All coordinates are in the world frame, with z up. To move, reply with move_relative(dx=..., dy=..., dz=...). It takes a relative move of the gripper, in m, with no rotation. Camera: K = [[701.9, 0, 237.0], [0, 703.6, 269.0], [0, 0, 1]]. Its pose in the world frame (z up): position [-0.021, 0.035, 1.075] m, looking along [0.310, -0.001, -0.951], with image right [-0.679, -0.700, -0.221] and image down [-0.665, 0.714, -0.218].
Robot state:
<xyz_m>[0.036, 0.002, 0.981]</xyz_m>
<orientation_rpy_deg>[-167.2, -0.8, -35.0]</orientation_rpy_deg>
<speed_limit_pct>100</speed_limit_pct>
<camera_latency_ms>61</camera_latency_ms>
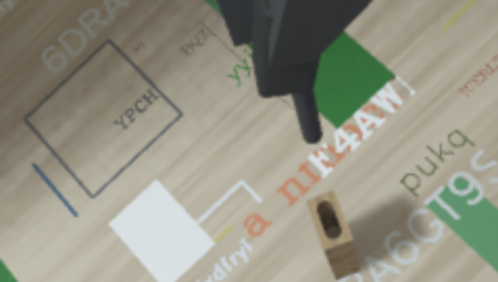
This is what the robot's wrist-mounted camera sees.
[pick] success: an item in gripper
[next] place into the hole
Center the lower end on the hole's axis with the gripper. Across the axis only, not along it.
move_relative(dx=-0.001, dy=0.004, dz=0.000)
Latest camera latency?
61 ms
